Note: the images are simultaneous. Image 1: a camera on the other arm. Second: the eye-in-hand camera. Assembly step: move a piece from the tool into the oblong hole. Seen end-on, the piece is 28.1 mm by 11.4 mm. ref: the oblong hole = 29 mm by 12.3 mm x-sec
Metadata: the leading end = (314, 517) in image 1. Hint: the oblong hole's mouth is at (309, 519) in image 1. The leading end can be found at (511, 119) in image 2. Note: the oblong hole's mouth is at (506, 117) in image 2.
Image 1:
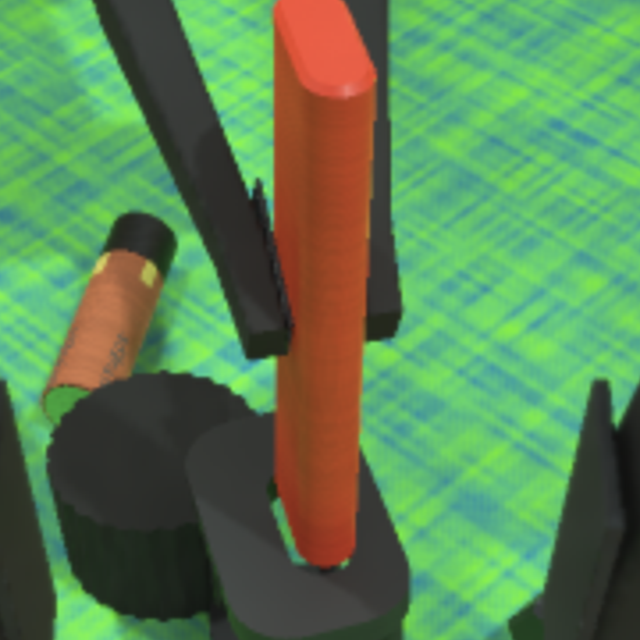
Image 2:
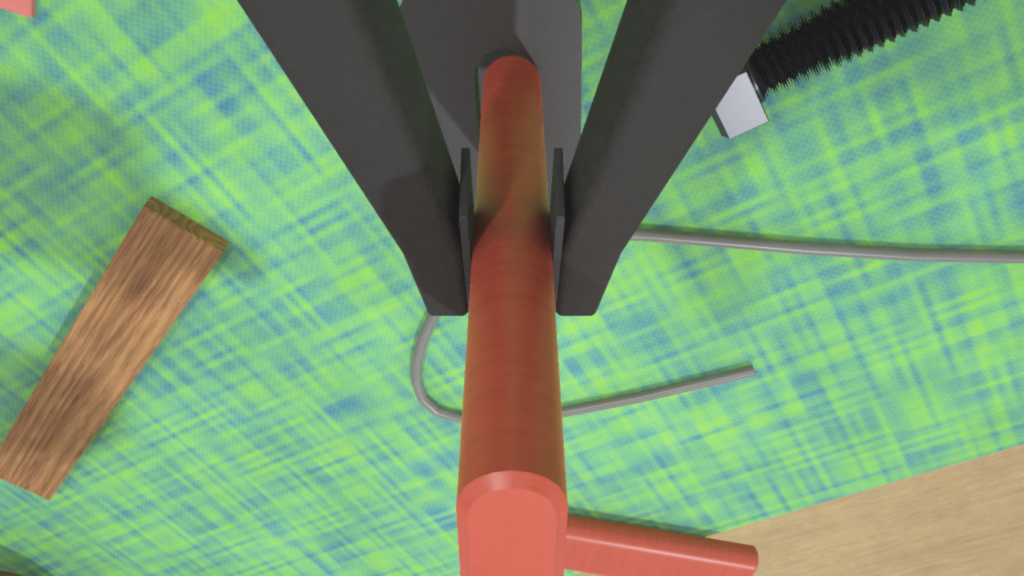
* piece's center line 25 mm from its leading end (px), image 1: (316, 424)
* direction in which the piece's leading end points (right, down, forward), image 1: [-0.01, 0.61, 0.79]
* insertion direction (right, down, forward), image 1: [0.05, 0.60, 0.80]
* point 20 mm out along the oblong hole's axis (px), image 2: (499, 165)
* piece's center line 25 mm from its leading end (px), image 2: (511, 181)
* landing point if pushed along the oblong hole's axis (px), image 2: (512, 118)
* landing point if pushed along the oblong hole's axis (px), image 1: (314, 518)

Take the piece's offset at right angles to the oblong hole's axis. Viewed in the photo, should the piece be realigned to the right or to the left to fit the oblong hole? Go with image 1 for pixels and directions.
Left

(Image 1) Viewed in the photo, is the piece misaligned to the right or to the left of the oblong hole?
Right

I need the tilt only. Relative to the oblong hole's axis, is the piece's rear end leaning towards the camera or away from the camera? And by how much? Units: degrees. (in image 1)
0.8 degrees away

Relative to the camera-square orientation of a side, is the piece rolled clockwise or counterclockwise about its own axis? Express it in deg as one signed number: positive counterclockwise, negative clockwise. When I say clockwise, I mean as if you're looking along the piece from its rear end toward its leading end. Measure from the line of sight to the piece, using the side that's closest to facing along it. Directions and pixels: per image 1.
+14.4

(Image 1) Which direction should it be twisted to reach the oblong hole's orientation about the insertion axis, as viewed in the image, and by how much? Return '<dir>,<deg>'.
counterclockwise,2.3

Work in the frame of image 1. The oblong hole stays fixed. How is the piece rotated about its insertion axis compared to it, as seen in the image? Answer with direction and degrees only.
clockwise 2.3 degrees

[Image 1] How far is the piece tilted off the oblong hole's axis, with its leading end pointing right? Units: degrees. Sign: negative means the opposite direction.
-3.3

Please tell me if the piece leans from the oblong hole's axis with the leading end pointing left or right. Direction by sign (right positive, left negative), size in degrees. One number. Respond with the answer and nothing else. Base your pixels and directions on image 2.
-3.3

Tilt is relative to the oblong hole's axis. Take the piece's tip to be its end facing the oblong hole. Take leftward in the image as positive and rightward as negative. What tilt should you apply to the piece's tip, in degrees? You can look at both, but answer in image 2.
-3.3°

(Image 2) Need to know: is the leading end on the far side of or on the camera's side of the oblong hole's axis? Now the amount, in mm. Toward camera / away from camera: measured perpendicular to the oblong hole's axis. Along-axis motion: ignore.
0.1 mm to the far side
